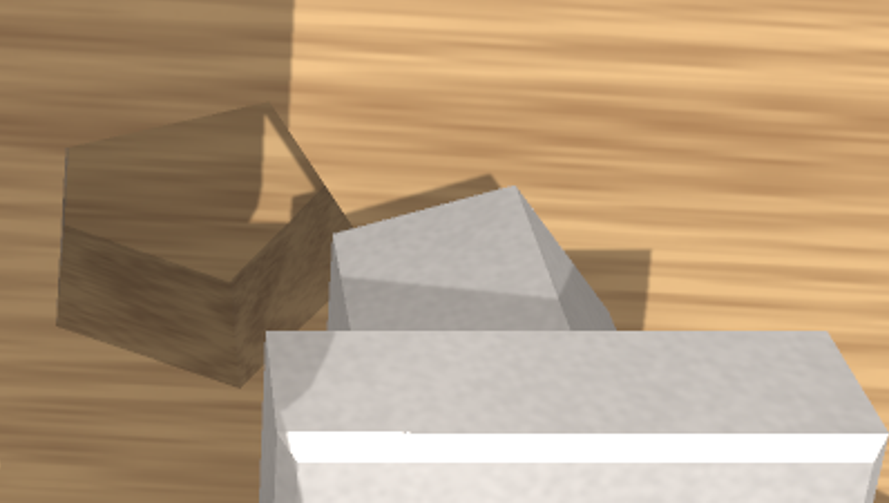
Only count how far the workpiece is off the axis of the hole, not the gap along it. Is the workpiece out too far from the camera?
Yes
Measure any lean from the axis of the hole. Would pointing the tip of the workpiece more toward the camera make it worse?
Yes
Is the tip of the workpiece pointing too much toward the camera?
Yes
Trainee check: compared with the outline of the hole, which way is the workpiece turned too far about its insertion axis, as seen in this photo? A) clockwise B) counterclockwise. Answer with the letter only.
B
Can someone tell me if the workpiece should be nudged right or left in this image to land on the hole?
It should be nudged left.
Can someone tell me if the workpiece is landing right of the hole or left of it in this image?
It's landing right of it.
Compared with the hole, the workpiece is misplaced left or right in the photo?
Right
